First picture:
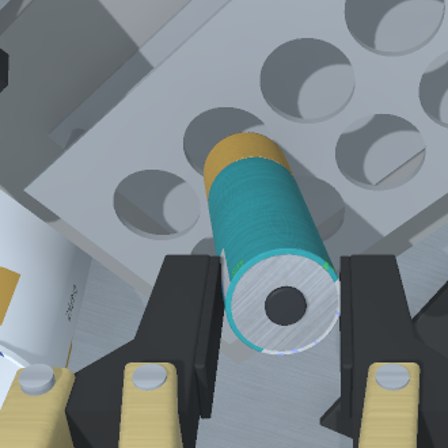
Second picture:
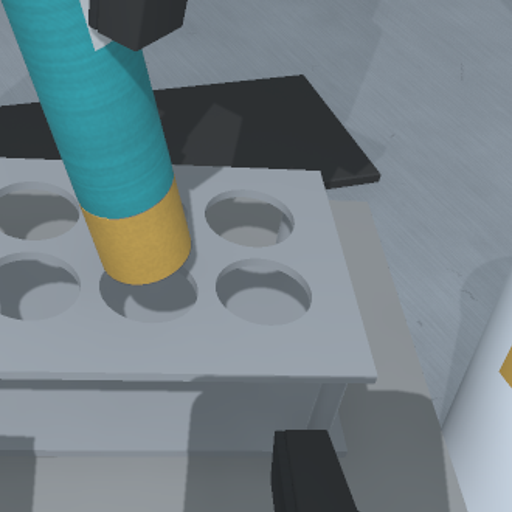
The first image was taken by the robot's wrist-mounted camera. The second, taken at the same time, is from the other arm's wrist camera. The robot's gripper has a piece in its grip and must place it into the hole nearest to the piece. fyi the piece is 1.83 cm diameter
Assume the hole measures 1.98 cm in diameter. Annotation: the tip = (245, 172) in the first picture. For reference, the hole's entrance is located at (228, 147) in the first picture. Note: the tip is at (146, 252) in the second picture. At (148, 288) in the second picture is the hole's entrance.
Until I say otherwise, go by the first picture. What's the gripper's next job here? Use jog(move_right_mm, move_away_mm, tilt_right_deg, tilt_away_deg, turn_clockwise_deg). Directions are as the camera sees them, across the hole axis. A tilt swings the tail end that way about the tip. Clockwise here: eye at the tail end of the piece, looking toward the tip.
jog(-4.4, -2.8, -7, 17, 0)
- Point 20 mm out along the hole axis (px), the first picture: (220, 200)
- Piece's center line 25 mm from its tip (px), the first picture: (257, 213)
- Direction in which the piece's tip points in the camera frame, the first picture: [-0.17, -0.39, 0.90]
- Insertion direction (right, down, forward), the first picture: [0.00, -0.62, 0.78]
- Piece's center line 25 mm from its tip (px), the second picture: (115, 153)
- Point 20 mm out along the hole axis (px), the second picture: (157, 206)
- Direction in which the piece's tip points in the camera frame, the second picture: [0.20, 0.53, 0.82]
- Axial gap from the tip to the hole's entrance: 4.7 mm
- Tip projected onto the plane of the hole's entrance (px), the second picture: (144, 270)
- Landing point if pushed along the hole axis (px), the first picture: (247, 160)
